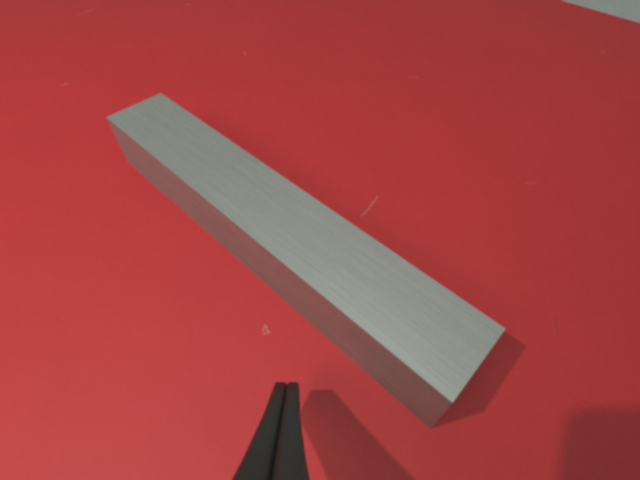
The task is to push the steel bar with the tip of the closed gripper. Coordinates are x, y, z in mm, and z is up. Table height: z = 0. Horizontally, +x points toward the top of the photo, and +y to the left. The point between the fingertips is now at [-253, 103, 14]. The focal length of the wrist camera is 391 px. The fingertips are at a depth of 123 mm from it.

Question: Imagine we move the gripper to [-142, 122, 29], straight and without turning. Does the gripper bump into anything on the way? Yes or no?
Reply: Yes

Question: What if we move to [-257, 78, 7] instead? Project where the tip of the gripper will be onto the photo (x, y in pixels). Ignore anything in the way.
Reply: [365, 414]
